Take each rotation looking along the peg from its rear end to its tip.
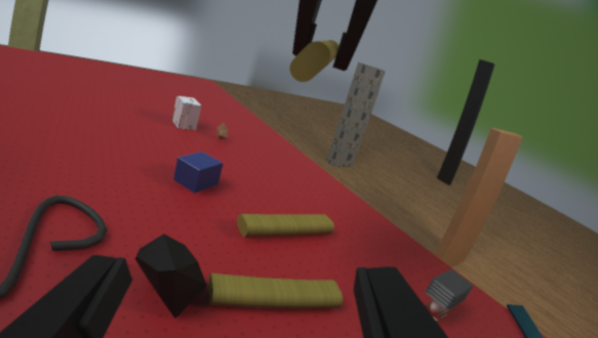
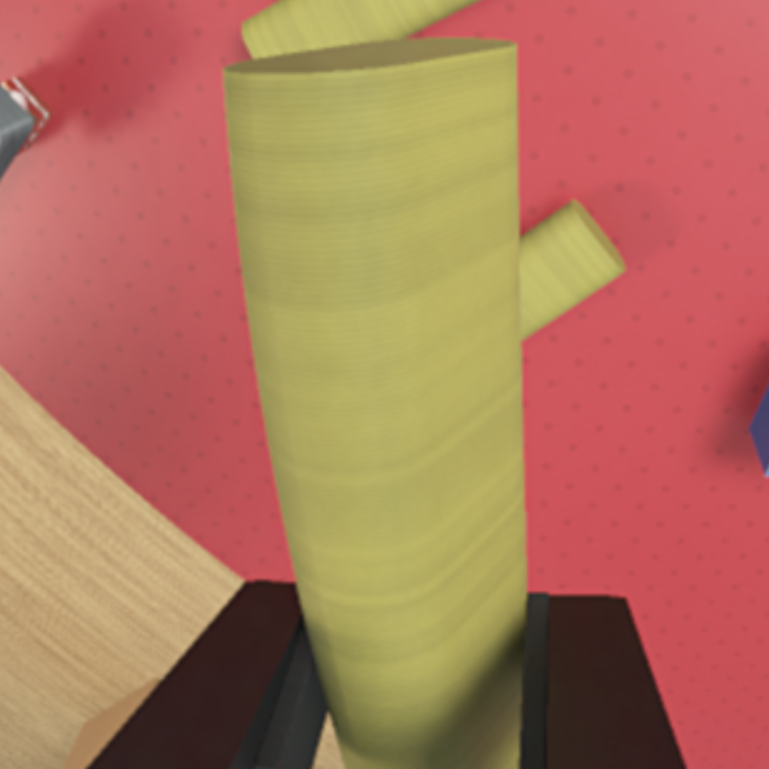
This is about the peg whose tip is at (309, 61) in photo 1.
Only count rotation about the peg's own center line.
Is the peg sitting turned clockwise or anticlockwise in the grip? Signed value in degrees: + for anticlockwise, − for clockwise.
28.3
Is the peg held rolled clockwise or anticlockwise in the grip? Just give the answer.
Anticlockwise
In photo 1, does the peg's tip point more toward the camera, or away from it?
Toward
